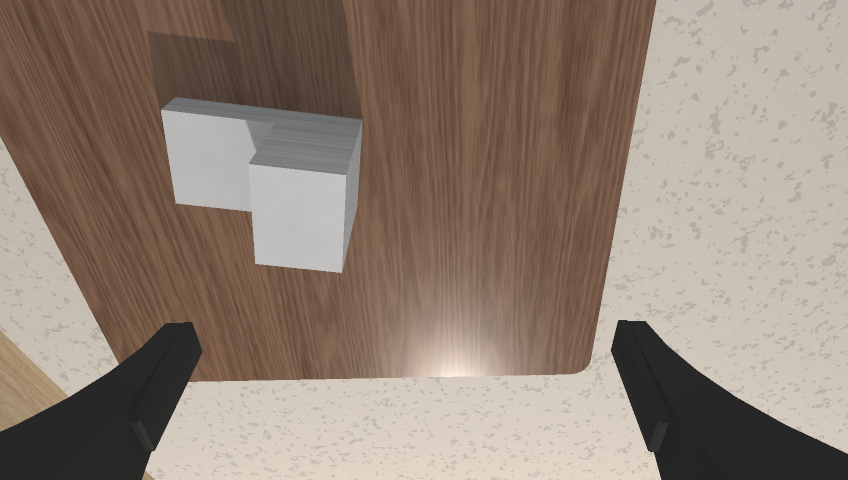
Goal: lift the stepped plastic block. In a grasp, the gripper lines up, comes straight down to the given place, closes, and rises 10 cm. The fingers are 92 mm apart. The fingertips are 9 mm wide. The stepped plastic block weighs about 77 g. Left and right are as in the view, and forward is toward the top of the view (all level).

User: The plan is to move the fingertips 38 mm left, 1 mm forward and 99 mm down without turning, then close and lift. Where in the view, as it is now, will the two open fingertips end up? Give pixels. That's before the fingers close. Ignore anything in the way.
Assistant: (193, 146) and (437, 143)

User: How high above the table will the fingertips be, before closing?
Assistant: 19 mm

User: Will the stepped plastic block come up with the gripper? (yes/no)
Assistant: yes

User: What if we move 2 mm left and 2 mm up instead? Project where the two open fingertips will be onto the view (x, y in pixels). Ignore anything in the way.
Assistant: (187, 343) and (608, 341)

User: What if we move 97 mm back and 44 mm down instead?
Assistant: (297, 436) and (532, 436)

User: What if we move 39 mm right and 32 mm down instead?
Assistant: (383, 255) and (726, 252)

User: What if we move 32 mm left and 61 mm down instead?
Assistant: (168, 198) and (457, 195)
